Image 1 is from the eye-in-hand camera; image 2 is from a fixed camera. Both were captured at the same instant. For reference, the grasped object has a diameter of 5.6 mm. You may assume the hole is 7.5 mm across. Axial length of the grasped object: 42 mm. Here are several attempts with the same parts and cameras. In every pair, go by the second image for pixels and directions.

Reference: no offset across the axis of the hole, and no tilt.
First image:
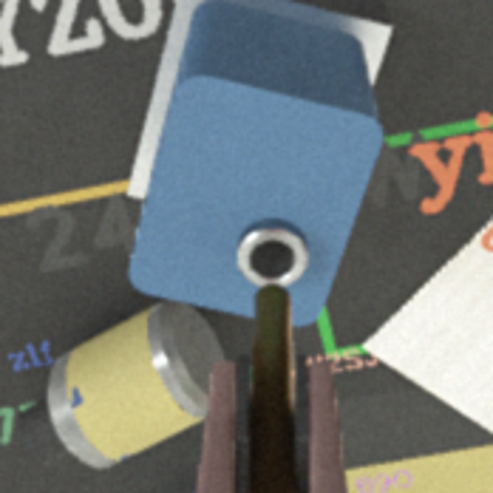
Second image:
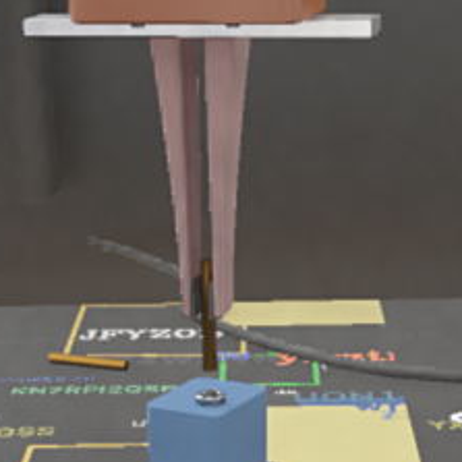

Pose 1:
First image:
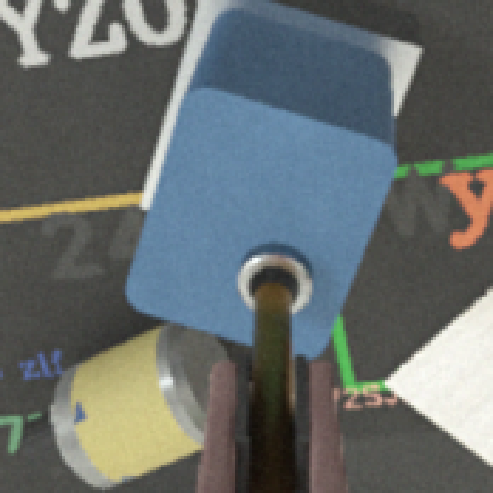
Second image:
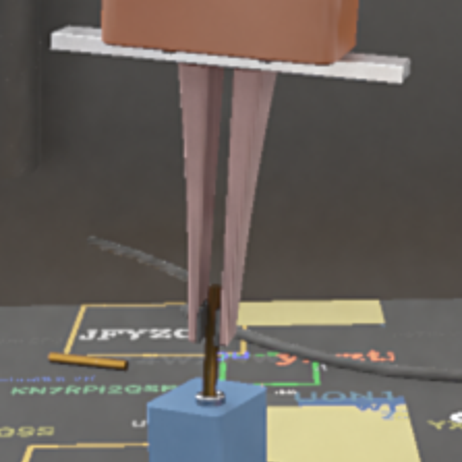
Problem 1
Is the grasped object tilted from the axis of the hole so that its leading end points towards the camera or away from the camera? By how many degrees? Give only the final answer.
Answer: away, 2°

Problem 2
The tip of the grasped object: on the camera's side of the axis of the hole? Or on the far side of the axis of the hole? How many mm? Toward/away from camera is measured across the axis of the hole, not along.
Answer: camera's side, 1.5 mm

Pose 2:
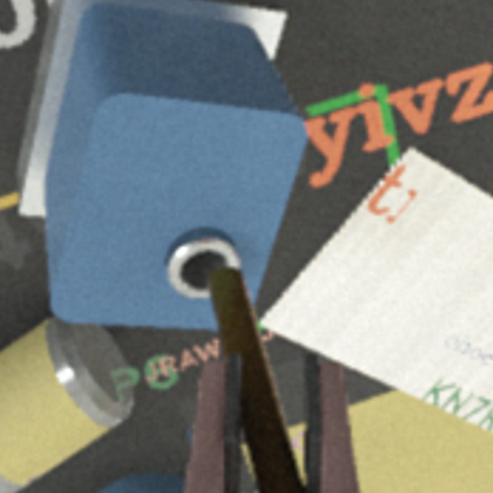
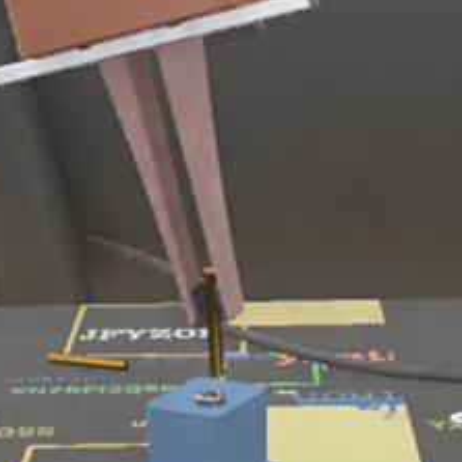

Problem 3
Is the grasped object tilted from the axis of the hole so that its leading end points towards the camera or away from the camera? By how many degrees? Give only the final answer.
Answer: away, 8°

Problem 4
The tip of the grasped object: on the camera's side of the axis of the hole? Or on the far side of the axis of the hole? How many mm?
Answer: far side, 2.8 mm
